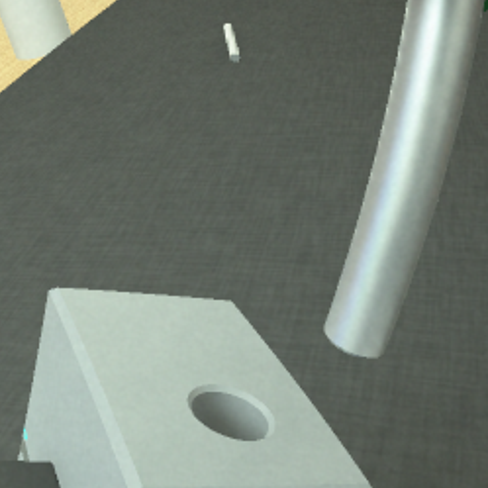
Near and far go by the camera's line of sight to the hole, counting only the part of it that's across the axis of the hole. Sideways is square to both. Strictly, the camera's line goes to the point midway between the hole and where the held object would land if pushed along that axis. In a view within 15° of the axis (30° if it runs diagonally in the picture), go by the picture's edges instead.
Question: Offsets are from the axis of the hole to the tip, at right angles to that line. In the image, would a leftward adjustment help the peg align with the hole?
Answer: Yes

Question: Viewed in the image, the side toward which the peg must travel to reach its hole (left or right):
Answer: Left

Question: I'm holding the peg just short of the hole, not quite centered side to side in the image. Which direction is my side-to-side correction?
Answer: Leftward.

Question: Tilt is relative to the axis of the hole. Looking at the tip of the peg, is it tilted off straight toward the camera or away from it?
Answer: Away
